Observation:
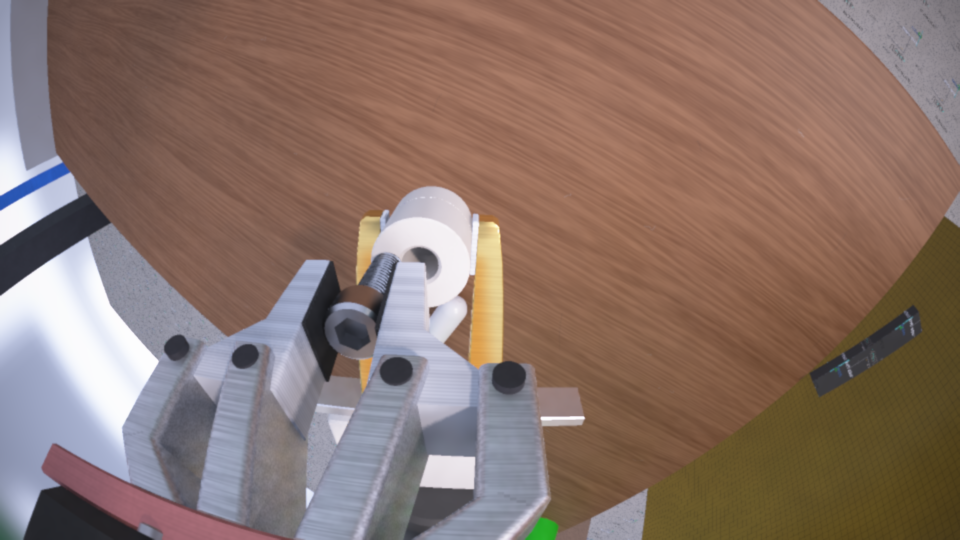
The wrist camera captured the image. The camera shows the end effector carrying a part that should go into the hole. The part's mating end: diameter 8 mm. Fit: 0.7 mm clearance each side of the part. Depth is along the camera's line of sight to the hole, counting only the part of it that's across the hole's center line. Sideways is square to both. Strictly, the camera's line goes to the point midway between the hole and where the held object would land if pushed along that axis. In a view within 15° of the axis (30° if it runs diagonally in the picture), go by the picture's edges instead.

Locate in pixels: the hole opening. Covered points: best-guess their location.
[419, 265]
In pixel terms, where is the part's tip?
[387, 266]
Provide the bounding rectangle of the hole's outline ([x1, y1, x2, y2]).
[401, 248, 438, 282]
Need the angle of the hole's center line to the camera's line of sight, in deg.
28°
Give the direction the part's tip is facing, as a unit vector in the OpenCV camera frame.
[0.00, -0.41, 0.91]
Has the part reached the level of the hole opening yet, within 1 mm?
yes
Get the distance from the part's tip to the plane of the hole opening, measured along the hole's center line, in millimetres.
0.3 mm
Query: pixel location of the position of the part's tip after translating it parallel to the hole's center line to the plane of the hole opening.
[388, 265]
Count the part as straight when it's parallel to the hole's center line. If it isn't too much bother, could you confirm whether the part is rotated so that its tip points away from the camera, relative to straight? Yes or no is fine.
Yes
